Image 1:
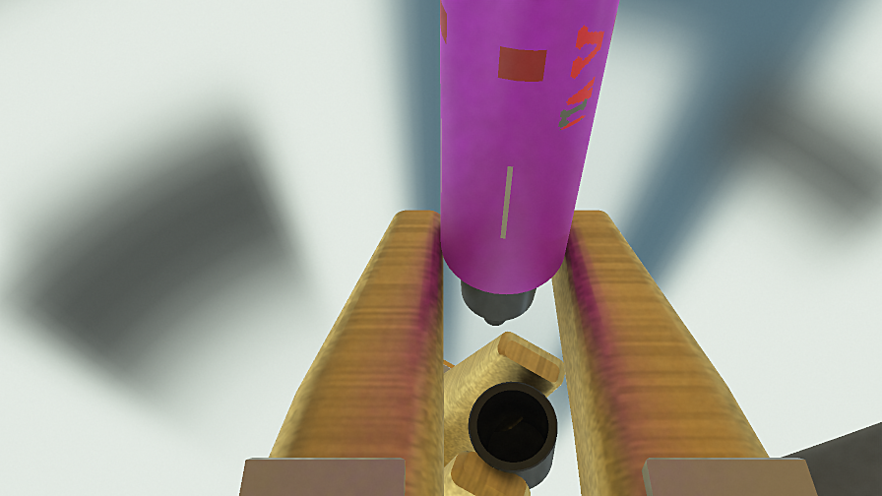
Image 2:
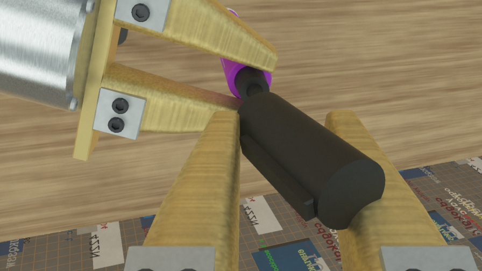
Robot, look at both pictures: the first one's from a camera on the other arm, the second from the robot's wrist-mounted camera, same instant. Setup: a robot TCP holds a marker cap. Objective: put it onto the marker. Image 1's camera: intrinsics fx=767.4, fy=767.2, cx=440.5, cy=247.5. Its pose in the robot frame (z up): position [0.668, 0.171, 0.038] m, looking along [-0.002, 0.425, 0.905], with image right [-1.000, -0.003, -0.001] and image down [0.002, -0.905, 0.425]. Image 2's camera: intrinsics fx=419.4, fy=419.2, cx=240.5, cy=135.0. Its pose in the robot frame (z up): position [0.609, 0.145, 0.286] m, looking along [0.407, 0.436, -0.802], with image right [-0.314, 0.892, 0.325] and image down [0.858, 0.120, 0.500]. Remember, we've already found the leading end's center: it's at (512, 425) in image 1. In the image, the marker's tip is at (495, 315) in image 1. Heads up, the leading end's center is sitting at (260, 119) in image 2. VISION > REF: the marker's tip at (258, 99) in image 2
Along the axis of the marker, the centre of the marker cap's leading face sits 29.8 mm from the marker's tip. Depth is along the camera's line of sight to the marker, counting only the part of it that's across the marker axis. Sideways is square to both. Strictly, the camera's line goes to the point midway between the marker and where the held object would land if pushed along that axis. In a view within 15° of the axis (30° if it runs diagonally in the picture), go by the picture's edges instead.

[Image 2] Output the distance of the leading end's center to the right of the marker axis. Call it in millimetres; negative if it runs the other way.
-2
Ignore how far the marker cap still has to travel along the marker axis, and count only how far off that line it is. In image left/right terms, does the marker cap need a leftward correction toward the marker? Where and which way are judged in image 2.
No
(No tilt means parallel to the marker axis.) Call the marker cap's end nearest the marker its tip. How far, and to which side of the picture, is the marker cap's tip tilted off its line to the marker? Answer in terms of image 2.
16° to the left
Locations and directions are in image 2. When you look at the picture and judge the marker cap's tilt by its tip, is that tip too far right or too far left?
The tip is too far left.
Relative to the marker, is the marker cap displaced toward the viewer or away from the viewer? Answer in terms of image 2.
Toward the viewer
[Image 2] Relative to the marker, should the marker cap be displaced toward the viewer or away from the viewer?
Away from the viewer
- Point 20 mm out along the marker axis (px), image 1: (489, 372)
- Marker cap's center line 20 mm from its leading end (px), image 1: (515, 440)
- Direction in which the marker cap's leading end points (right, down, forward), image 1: [-0.11, -0.37, -0.92]
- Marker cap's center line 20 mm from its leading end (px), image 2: (295, 148)
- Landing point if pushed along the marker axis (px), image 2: (246, 83)
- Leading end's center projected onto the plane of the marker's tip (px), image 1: (526, 348)
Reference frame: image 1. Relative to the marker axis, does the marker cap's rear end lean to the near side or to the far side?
Far side
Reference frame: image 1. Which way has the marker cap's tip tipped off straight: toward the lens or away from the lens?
Toward the lens, by 16°.
